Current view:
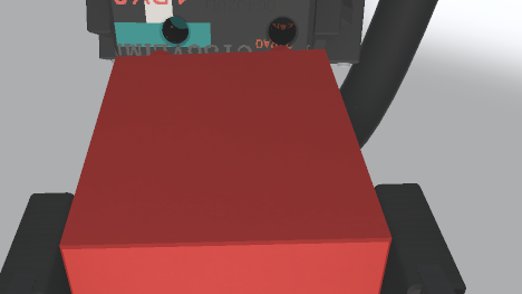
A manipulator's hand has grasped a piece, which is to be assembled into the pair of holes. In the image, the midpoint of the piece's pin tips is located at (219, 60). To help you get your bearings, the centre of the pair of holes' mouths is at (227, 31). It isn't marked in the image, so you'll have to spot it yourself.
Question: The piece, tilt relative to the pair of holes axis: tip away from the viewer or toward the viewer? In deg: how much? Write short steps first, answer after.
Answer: If it were straight, the piece would be seen about 24° from end-on
It's seen about 23° from end-on
Its back end leans 24 - 23 = 1° toward the viewer, so its tip points away from the viewer
Answer: away, 1°
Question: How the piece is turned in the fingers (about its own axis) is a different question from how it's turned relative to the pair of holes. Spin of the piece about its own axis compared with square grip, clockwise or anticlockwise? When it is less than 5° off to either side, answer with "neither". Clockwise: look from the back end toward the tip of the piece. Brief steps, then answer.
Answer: Across its tip, its midline runs from (147, 63) to (292, 58)
Square in the fingers, that would run from (147, 63) to (292, 58)
So it's rolled about 0°
Answer: neither
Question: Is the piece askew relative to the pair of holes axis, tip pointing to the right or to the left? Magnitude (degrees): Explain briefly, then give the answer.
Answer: Tip at (219, 60)
50 mm back along its center line: (222, 169)
If it were straight, that would be at (189, 169)
The difference has a component of 31.3 px to the right
At about 5.34 px/mm, that's 31.3 / 5.34 = 5.9 mm
Its back end leans asin(5.9 / 50) = 7° that way, so its tip points to the left
Answer: left, 7°
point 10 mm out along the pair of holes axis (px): (223, 46)
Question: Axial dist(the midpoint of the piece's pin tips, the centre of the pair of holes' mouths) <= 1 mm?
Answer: no
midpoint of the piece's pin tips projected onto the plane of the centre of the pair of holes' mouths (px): (227, 31)
